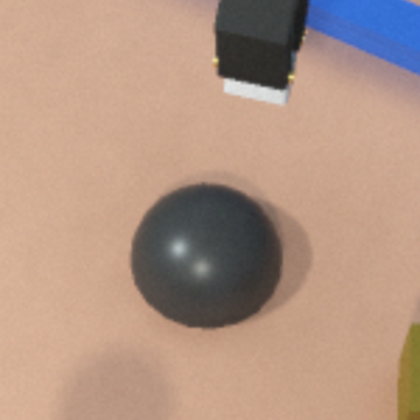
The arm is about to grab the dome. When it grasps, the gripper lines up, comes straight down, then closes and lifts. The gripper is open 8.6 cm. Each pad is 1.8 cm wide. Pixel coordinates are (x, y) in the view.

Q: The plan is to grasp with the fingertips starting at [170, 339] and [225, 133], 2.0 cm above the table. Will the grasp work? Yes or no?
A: No
